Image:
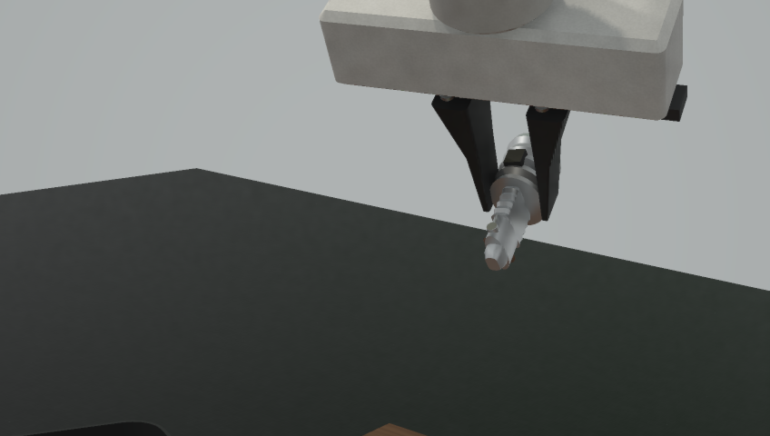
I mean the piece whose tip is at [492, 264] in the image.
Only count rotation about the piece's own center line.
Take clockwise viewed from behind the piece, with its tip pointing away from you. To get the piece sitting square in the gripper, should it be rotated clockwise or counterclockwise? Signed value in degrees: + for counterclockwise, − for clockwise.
11
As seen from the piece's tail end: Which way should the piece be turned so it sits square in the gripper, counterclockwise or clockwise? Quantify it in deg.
11° counterclockwise
